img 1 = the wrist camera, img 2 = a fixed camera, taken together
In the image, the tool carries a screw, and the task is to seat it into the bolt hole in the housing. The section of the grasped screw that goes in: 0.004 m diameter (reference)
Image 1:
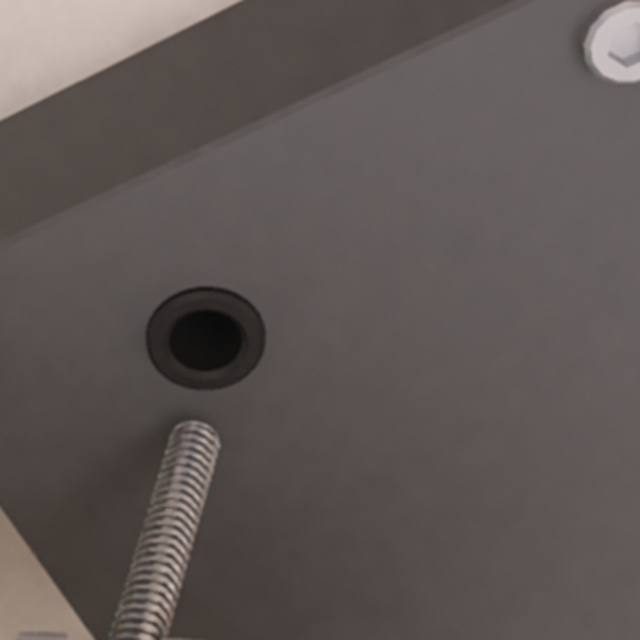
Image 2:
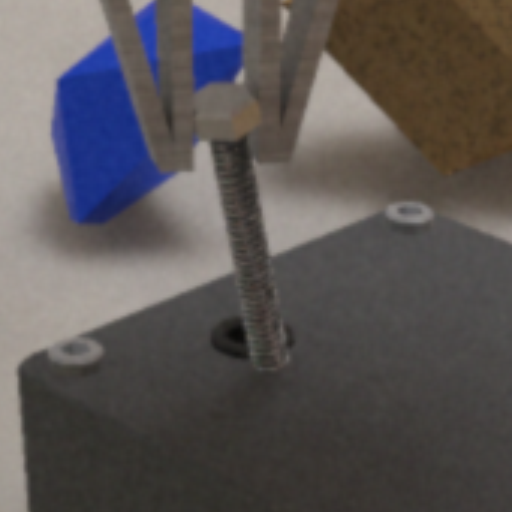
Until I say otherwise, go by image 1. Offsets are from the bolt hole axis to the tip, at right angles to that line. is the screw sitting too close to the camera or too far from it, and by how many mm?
too far from the camera, 8.4 mm

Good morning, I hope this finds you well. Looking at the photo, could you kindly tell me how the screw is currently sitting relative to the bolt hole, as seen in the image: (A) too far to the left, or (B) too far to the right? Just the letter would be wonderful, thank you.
A

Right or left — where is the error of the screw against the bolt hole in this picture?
Left

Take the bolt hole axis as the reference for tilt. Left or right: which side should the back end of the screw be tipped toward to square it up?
Right

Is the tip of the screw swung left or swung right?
It's swung right.

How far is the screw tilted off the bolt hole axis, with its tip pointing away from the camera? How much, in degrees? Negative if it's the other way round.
-6

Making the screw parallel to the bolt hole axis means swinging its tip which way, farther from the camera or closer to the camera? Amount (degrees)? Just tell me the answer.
6° farther
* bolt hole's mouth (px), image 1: x=205, y=344
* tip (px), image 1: x=196, y=437
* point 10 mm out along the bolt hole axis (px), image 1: x=207, y=421
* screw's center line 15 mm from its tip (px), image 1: x=156, y=573
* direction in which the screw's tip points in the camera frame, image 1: [0.29, -0.65, 0.70]
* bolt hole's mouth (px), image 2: x=252, y=331
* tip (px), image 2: x=270, y=361
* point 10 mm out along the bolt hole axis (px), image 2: x=252, y=245
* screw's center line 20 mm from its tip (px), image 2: x=239, y=197
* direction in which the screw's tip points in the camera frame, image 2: [0.13, 0.70, 0.70]
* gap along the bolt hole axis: 0.5 mm
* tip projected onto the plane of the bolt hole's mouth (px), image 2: x=270, y=366
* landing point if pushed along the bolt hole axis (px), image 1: x=196, y=433

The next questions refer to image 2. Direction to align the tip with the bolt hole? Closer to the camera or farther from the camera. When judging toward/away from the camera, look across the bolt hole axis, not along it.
farther

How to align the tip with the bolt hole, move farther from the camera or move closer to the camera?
farther
